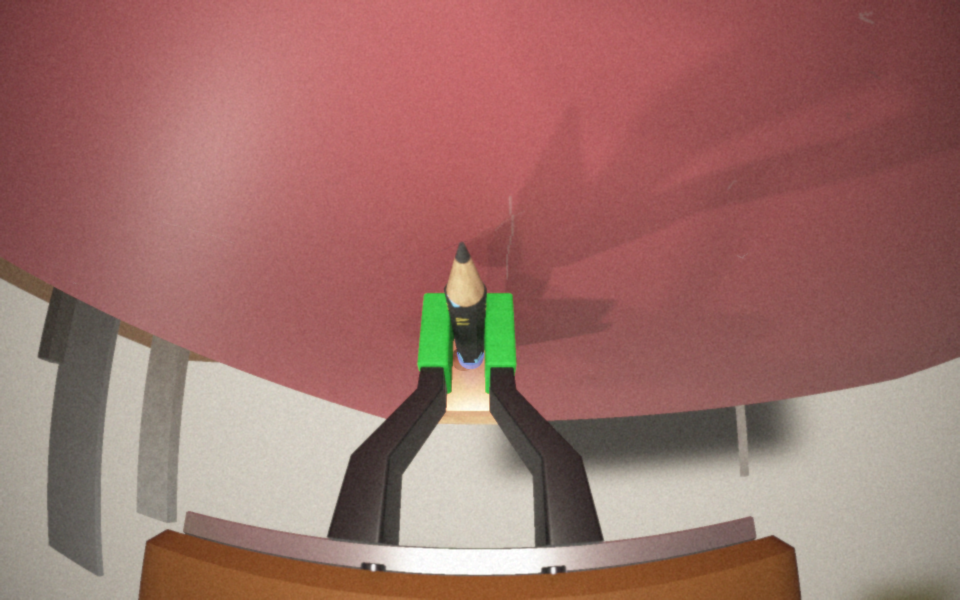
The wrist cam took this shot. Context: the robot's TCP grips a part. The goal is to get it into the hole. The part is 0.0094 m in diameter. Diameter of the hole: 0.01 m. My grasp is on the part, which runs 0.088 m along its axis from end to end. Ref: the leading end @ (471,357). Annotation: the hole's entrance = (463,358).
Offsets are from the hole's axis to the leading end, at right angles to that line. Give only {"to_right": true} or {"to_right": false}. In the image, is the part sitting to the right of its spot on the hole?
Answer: {"to_right": true}

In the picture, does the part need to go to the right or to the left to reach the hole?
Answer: It needs to go to the left.

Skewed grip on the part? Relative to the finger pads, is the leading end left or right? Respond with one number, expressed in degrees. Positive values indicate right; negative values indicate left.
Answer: 0
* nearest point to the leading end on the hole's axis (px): (462,350)

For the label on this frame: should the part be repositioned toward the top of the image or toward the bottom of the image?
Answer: Top

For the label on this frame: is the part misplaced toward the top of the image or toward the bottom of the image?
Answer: Bottom
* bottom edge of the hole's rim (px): (463,371)
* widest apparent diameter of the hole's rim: 25 px
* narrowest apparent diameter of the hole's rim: 24 px
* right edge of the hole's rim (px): (476,358)
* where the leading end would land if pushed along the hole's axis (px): (471,364)

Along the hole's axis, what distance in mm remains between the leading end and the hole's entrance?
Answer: Unclear when looking along the axis: about 4 to 22 mm. A side view would help.
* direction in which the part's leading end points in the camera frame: [0.00, 0.35, 0.94]
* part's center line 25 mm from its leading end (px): (469,339)
